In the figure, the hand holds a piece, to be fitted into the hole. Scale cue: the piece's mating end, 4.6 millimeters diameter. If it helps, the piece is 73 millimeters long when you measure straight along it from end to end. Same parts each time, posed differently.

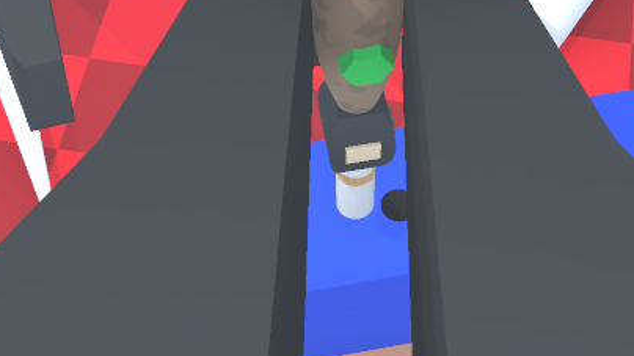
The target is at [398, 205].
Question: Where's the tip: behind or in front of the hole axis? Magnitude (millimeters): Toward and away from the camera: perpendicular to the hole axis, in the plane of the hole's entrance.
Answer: 6 mm in front
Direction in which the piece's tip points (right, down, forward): [-0.01, 0.60, 0.80]
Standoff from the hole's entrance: 12 mm

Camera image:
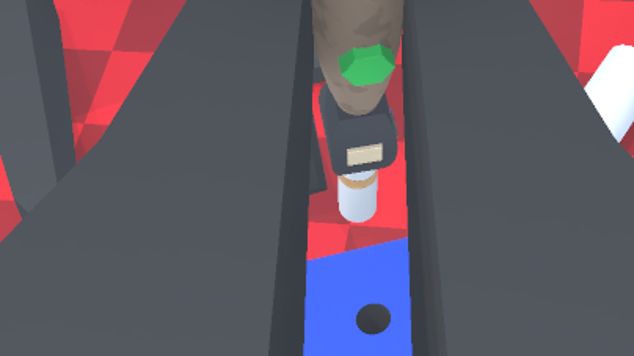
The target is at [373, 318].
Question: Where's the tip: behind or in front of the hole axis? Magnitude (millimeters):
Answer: 0 mm
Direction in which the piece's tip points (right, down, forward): [0.00, 0.61, 0.79]
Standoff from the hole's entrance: 27 mm
